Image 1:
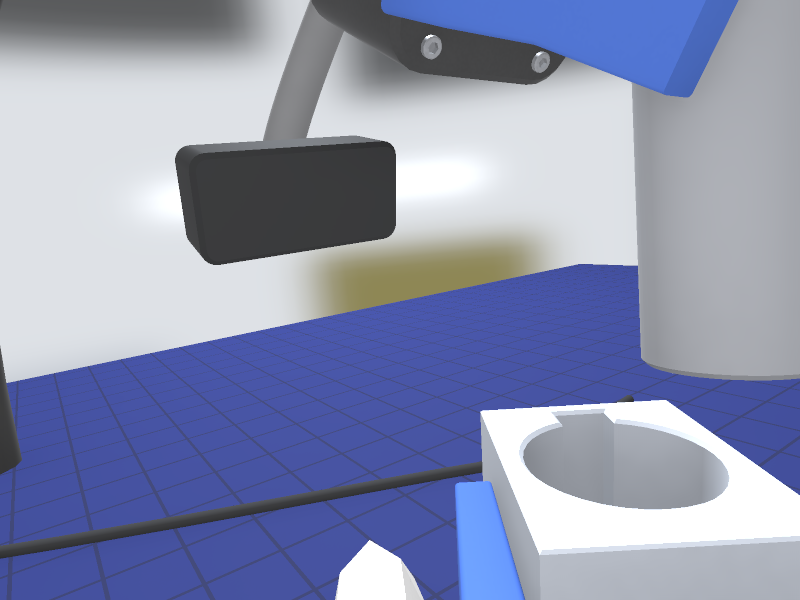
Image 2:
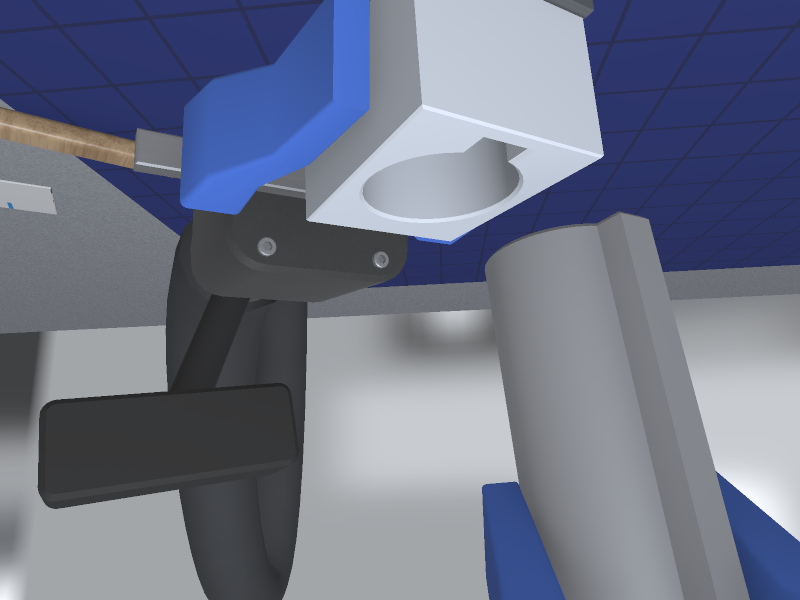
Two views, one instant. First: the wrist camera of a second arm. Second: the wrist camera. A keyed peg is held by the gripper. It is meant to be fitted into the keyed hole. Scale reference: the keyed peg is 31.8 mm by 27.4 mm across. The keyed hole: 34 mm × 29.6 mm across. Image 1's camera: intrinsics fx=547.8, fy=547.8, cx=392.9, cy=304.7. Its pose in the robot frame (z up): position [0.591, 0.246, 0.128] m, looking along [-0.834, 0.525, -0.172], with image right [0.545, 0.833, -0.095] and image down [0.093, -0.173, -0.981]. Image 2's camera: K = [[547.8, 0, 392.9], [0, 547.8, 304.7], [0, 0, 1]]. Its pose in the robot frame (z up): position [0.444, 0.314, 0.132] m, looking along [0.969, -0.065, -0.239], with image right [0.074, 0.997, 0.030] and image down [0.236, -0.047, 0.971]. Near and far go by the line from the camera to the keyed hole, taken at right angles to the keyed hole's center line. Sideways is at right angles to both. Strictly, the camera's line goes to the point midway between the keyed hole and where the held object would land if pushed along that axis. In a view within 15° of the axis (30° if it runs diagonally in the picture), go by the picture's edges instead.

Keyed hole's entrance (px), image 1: (619, 455)
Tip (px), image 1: (732, 362)
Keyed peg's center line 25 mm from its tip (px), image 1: (729, 210)
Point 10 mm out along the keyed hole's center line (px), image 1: (620, 395)
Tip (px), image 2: (554, 253)
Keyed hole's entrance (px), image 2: (440, 192)
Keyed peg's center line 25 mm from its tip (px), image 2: (581, 381)
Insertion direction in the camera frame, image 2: [-0.06, -0.97, 0.22]
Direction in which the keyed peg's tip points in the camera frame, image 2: [-0.10, -0.95, 0.30]
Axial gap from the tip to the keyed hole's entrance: 0.0119 m
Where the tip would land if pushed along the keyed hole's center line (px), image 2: (547, 196)
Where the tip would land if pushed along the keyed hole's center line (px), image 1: (729, 430)
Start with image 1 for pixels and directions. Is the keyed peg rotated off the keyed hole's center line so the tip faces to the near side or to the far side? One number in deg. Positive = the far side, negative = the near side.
-5
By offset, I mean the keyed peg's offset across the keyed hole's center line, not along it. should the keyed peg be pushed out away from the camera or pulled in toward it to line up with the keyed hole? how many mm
pulled in toward the camera, 15.6 mm
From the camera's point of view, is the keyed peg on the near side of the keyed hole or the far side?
The far side.
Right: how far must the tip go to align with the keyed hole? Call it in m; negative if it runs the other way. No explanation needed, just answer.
-0.0157
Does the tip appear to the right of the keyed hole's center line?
Yes
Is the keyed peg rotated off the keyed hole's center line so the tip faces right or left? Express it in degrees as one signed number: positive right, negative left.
3
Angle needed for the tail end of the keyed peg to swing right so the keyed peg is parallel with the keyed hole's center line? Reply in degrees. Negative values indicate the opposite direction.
3
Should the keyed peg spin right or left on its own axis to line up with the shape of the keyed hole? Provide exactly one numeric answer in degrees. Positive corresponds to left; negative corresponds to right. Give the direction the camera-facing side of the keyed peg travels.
0
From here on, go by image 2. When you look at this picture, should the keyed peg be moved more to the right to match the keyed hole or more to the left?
left
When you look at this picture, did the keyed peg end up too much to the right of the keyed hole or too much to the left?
right
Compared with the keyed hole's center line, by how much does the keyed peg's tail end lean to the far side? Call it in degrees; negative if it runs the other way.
-4
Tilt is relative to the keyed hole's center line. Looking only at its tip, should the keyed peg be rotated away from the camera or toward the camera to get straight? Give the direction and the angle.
Toward the camera, 4°
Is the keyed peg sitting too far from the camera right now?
Yes
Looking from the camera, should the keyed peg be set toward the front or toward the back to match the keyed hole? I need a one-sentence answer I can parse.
It should be set toward the front.
